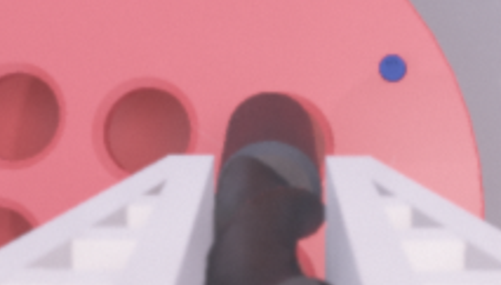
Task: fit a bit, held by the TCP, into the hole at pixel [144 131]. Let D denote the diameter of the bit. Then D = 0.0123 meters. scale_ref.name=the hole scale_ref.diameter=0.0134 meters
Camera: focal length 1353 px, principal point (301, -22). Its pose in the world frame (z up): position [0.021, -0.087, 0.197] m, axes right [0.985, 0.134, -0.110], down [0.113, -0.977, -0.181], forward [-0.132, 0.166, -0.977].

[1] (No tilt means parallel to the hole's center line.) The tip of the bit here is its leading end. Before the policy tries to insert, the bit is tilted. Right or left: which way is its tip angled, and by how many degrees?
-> Left, 7 degrees
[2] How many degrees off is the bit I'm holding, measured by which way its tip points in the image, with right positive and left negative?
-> -7°
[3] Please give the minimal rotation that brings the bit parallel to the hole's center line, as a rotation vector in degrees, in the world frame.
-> [-13, -9, 0]
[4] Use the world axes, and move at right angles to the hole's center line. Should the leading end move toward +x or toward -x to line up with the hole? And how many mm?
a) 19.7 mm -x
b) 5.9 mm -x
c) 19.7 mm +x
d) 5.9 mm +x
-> a
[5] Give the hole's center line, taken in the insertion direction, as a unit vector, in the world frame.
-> [0.00, 0.00, -1.00]
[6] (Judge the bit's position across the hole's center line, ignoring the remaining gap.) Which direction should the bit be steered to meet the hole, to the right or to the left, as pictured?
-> It should be steered to the left.
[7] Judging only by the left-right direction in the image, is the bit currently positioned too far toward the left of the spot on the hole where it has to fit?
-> No
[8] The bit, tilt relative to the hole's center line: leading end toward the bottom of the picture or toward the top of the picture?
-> Up
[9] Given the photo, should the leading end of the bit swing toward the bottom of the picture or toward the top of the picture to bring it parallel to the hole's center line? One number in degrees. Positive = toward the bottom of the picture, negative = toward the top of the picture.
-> 14
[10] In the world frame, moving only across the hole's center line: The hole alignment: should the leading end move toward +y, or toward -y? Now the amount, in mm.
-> -y, 1.6 mm
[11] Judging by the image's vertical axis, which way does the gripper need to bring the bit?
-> Up
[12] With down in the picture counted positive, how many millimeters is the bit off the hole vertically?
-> 1.1 mm
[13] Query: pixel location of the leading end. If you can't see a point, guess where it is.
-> (269, 133)
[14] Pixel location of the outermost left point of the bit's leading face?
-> (235, 134)
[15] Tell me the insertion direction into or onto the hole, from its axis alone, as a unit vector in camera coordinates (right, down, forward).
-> [0.11, 0.18, 0.98]
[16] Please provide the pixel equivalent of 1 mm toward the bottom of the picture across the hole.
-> 6.8
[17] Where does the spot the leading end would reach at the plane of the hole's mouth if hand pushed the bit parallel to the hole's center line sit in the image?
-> (277, 137)
